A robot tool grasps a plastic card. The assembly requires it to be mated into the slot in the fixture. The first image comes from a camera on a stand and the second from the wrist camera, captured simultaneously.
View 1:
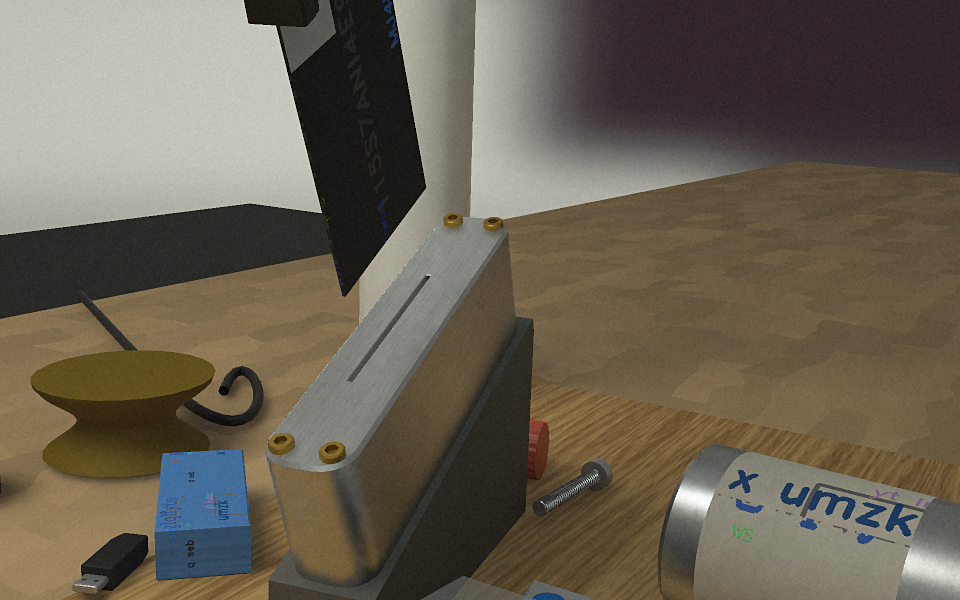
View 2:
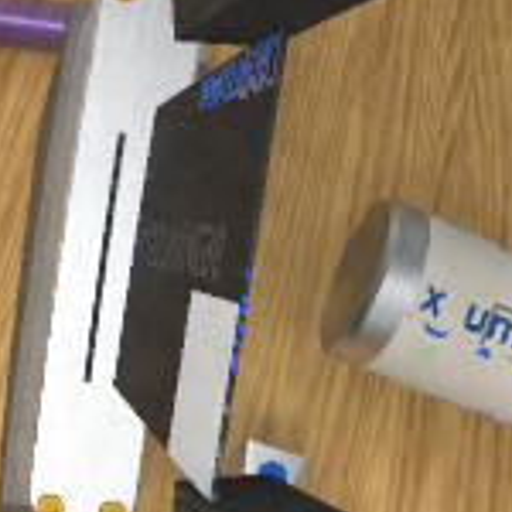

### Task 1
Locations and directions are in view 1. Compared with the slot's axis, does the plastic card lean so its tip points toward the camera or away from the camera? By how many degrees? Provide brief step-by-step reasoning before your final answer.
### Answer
Tip at (387, 238)
50 mm back along its center line: (351, 64)
If it were straight, that would be at (359, 59)
The difference has a component of 3.5 px toward the camera
At about 1.36 px/mm, that's 3.5 / 1.36 = 2.6 mm
Its rear end leans asin(2.6 / 50) = 3° that way, so its tip points away from the camera
=> 3° away

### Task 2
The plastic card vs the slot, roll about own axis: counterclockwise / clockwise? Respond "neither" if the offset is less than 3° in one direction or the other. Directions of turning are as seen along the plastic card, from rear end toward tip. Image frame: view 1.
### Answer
neither

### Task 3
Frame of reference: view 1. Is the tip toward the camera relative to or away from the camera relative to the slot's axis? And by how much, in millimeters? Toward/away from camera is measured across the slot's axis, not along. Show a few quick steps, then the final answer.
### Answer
Tip at (387, 238), slot at (391, 324)
Gap along the axis ≈ 26.9 mm
Pushed straight in, it lands at (400, 322)
Its miss has a component of 0.1 px away from the camera
Scale that way ≈ 1.91 px/mm
Offset = 0.1 / 1.91 = 0.1 mm
=> 0.1 mm away

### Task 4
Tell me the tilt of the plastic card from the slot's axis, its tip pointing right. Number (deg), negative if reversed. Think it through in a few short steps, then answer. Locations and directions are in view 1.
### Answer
Tip at (387, 238)
50 mm back along its center line: (351, 64)
If it were straight, that would be at (359, 59)
The difference has a component of 9.2 px left
At about 4.15 px/mm, that's 9.2 / 4.15 = 2.2 mm
Its rear end leans asin(2.2 / 50) = 3° that way, so its tip points right
=> +3

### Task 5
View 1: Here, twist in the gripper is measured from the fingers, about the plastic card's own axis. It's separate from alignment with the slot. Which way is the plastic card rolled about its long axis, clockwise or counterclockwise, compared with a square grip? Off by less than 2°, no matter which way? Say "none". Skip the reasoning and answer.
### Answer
clockwise

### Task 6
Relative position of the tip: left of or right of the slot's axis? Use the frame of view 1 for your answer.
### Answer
right

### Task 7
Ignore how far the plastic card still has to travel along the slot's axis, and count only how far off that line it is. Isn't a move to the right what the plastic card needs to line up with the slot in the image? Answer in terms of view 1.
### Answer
No

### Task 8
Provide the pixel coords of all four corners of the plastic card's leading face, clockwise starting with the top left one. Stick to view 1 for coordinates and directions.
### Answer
(421, 190), (424, 190), (348, 294), (344, 293)

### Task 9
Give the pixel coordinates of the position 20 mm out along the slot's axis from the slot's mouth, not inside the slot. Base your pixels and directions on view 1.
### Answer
(381, 262)

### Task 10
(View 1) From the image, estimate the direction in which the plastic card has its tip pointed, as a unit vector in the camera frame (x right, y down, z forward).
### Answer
[0.13, 0.81, 0.57]

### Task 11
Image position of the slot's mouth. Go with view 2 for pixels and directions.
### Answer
(104, 256)

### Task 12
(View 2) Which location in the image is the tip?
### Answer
(135, 247)

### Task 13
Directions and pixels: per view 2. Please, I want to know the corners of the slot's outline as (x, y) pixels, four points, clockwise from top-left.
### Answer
(118, 136), (125, 137), (90, 378), (84, 377)

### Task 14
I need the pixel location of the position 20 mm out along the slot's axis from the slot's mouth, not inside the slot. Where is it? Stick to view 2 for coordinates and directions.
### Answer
(118, 253)

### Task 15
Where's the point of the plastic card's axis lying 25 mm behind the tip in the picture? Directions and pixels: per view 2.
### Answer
(157, 250)

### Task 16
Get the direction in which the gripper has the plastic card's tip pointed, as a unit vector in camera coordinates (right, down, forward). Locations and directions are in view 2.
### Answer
[-0.24, -0.01, 0.97]

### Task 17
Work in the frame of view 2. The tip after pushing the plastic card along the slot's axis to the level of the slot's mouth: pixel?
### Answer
(114, 252)

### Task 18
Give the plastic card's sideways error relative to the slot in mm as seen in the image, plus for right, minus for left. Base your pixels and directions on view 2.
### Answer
+2.3 mm

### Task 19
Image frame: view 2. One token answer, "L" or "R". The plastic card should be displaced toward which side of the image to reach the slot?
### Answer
L

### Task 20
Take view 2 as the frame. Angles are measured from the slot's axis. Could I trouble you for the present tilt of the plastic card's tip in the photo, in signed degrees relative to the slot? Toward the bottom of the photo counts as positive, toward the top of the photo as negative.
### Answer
-4°

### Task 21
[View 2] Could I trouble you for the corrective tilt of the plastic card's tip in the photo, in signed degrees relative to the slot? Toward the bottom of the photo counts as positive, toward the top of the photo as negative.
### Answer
+4°
